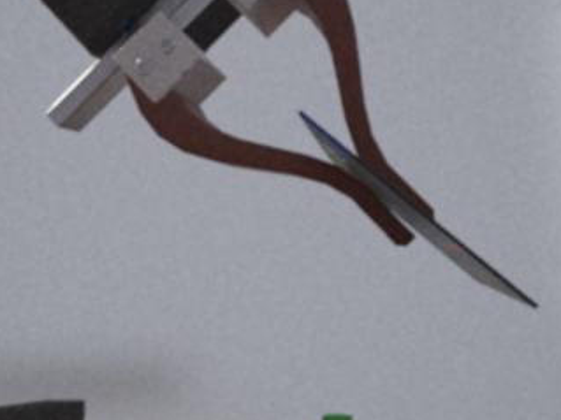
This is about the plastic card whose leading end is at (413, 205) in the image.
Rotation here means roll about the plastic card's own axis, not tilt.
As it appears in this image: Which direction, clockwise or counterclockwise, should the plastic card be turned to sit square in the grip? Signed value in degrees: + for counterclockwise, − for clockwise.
-6.0
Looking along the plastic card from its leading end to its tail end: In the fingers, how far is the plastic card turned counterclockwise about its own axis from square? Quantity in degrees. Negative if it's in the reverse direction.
6.0
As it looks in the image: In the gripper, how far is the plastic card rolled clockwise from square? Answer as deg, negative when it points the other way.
-6.0
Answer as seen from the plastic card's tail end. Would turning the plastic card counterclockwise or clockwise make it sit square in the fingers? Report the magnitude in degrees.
Counterclockwise, 6.0°
